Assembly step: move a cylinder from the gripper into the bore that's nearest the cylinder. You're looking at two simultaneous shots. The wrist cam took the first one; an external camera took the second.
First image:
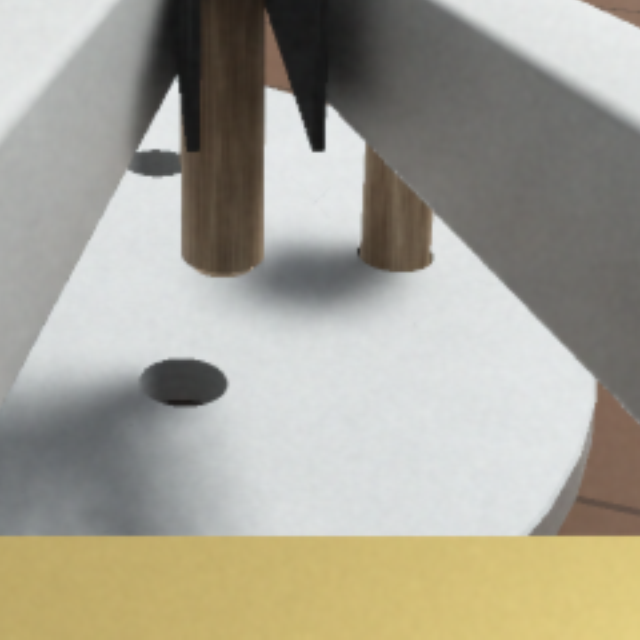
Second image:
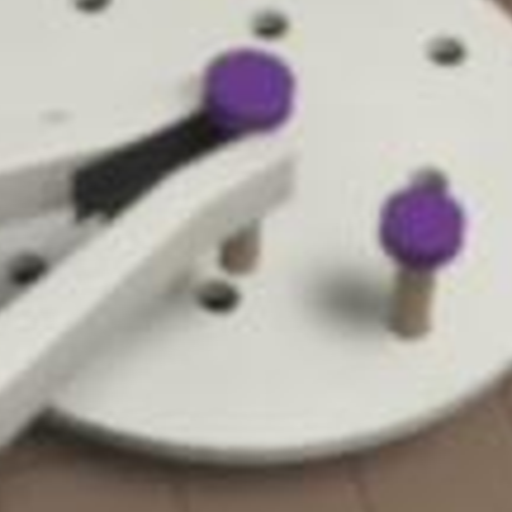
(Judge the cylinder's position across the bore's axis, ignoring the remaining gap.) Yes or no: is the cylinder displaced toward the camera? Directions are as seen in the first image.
No
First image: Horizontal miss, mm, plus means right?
4 mm
